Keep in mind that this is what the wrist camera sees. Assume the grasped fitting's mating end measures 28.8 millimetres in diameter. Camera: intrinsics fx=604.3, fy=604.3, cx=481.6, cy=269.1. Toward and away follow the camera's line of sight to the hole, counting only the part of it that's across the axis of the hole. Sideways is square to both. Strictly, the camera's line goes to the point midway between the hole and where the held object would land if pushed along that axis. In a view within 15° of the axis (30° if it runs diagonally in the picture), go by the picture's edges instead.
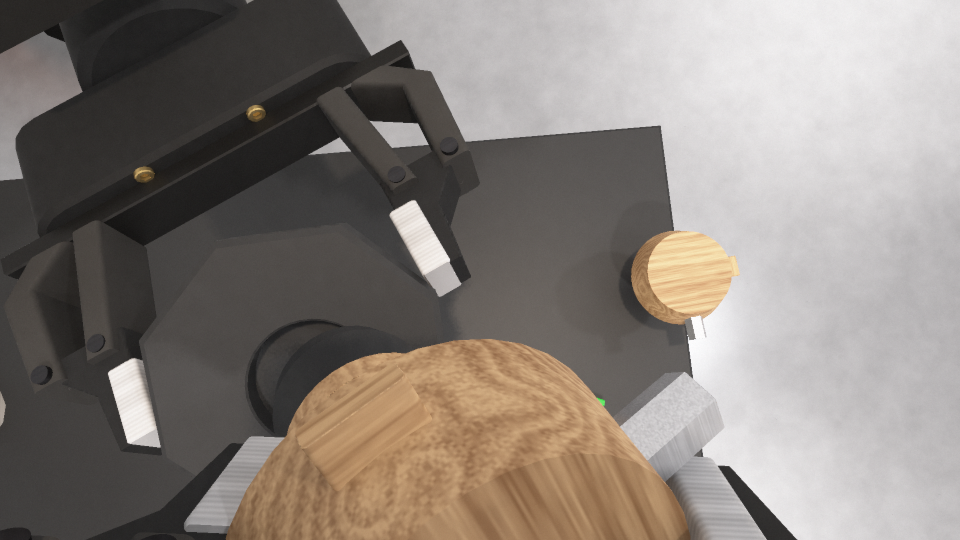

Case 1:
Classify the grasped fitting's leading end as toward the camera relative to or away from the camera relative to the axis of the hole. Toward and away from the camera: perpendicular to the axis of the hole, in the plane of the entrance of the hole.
Toward
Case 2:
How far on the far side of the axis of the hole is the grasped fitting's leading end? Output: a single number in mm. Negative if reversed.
-5
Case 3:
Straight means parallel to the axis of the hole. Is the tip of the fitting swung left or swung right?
It's swung left.
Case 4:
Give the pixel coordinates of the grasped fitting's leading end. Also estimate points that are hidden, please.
[344, 389]
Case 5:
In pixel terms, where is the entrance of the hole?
[314, 384]
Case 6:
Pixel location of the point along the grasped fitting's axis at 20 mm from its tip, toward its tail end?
[374, 433]
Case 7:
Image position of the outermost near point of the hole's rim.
[337, 325]
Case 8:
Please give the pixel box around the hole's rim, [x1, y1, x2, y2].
[247, 321, 378, 445]
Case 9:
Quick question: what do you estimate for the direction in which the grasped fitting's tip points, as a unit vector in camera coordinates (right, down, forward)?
[-0.47, -0.24, 0.85]
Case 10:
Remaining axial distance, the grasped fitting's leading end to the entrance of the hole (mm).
12 mm
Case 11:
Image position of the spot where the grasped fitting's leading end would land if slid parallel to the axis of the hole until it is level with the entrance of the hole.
[349, 372]
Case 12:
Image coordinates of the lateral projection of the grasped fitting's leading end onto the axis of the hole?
[305, 401]
